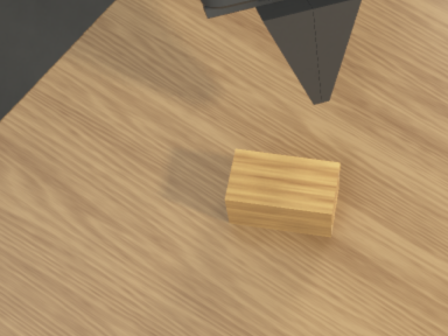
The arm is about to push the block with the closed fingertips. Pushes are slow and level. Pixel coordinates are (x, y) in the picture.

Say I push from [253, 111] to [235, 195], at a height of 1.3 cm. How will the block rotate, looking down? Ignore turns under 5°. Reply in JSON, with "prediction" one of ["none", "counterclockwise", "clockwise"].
{"prediction": "counterclockwise"}
